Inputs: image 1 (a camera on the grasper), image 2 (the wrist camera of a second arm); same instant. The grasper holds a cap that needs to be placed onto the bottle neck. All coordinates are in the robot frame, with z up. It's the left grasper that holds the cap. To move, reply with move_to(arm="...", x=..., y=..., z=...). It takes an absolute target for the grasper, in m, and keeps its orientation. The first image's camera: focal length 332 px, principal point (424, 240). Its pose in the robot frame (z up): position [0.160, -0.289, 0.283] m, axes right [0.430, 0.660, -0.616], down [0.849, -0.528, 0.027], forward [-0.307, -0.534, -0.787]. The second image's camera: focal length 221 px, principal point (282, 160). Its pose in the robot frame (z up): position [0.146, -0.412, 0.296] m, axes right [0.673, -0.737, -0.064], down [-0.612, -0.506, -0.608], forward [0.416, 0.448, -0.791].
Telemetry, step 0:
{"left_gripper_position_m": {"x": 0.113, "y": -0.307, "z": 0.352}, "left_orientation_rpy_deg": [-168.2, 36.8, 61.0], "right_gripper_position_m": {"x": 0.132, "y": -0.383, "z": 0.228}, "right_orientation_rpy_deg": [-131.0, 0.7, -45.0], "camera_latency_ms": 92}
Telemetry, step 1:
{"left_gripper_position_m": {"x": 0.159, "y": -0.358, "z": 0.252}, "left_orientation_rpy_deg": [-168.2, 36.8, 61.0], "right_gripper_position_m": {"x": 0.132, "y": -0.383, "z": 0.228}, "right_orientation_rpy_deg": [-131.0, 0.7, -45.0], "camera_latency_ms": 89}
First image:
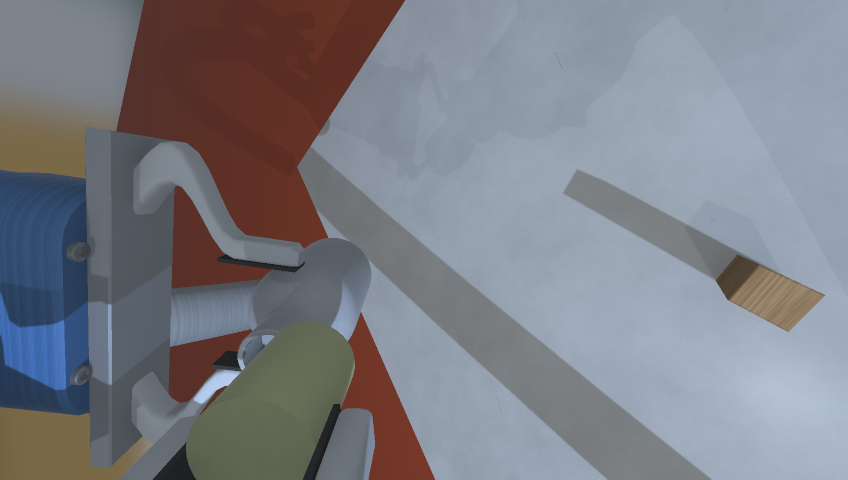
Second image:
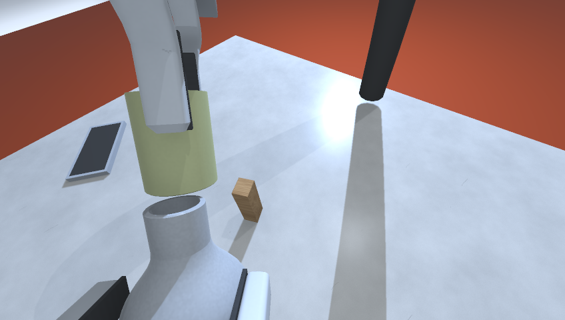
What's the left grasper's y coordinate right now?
-0.358 m

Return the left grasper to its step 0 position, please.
move_to(arm="left", x=0.113, y=-0.307, z=0.352)

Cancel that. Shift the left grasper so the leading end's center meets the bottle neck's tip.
move_to(arm="left", x=0.154, y=-0.367, z=0.257)
